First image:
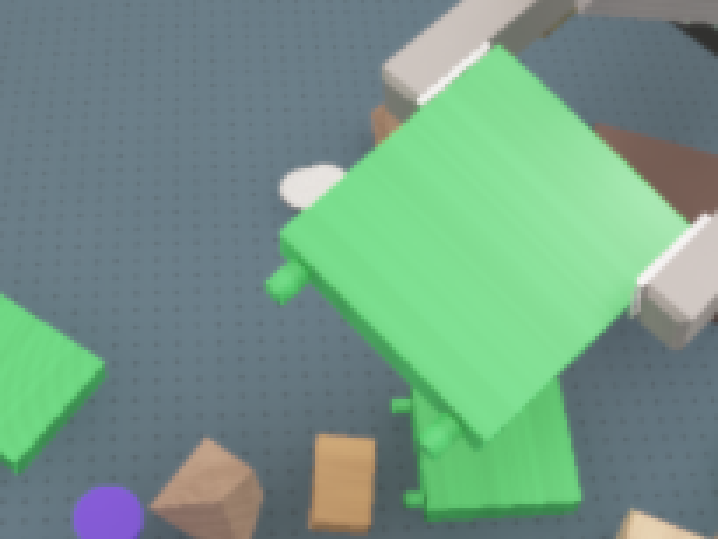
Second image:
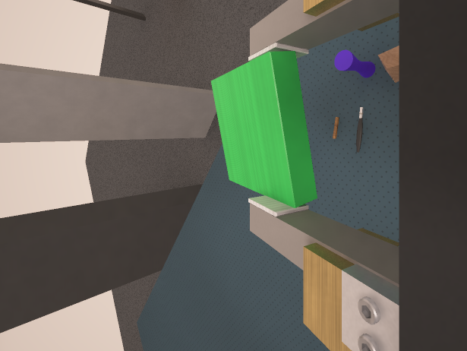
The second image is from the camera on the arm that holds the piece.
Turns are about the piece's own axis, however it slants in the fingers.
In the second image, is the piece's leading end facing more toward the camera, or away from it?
Away
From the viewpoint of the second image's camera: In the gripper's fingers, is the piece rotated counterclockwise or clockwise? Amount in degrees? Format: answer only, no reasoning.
Counterclockwise, 11°
